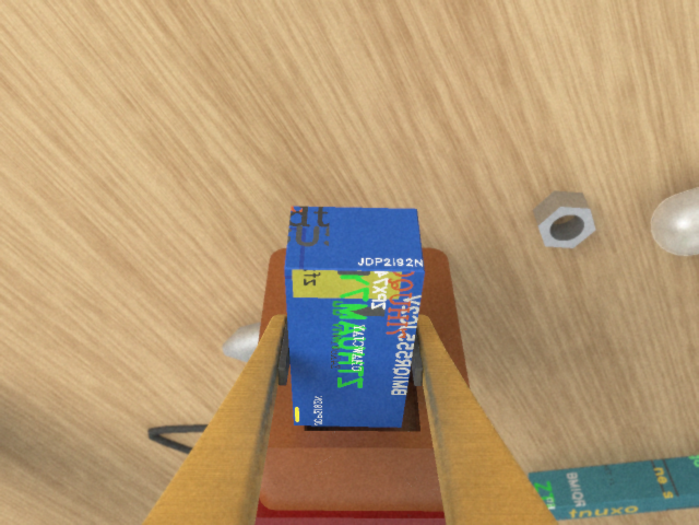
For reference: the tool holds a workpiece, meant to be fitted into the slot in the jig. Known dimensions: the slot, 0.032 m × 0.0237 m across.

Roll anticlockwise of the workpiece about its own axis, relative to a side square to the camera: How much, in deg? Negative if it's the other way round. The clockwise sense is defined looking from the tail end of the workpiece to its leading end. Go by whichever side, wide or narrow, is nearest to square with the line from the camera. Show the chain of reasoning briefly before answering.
Across its leading end, its midline runs from (296, 393) to (399, 395)
Square to the camera, that would run from (296, 392) to (399, 397)
So it's rolled about 2° anticlockwise
=> 2
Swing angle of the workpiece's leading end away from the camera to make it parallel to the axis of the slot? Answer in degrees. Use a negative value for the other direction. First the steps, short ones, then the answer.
If it were straight, the workpiece would be seen about 36° from end-on
It's seen about 35° from end-on
Its tail end leans 36 - 35 = 1° nearer to the camera, so its leading end points further from the camera
=> -1
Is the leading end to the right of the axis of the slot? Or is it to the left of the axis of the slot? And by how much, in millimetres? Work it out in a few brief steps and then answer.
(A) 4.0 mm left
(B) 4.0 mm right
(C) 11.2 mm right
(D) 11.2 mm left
Leading end at (347, 394), slot at (361, 395)
Gap along the axis ≈ 0.8 mm
Pushed straight in, it lands at (347, 396)
Its miss has a component of 14.0 px to the left
Scale that way ≈ 3.47 px/mm
Offset = 14.0 / 3.47 = 4.0 mm
=> A
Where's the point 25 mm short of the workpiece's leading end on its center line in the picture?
(350, 338)
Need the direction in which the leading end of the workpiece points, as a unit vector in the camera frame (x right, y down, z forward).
[-0.02, 0.72, 0.69]
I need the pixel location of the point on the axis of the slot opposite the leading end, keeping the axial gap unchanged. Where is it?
(361, 393)
